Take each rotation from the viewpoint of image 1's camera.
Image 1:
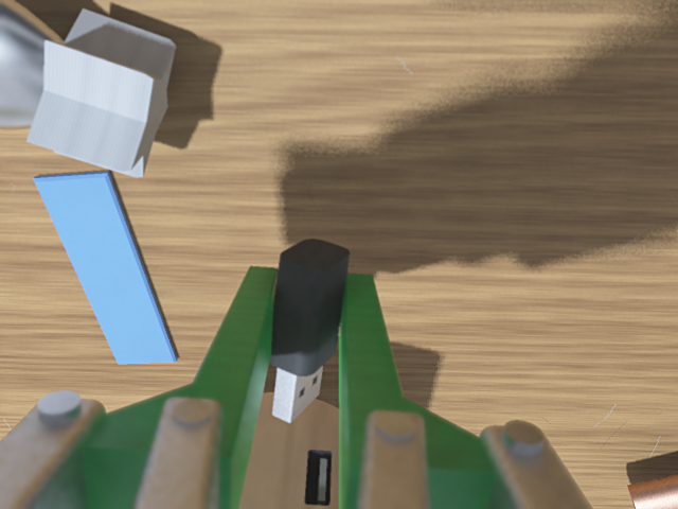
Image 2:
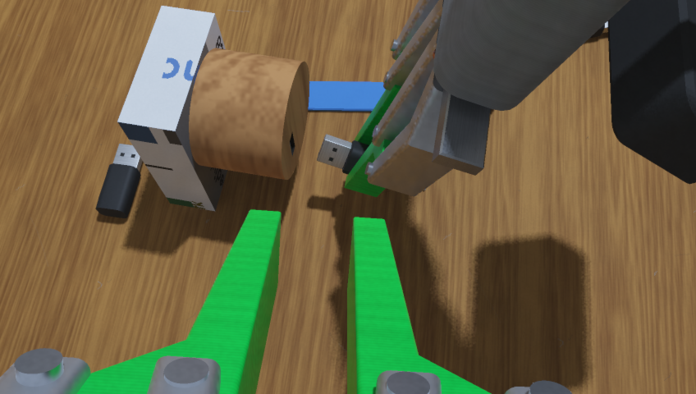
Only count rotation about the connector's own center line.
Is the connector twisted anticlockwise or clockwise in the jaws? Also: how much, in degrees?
clockwise, 28°
